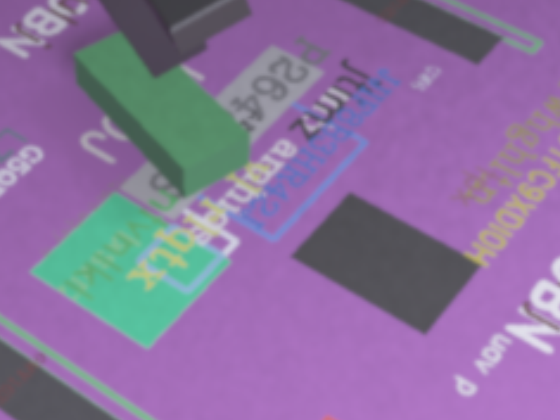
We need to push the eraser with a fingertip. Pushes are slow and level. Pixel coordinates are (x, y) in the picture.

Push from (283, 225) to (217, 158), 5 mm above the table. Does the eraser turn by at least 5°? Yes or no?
No
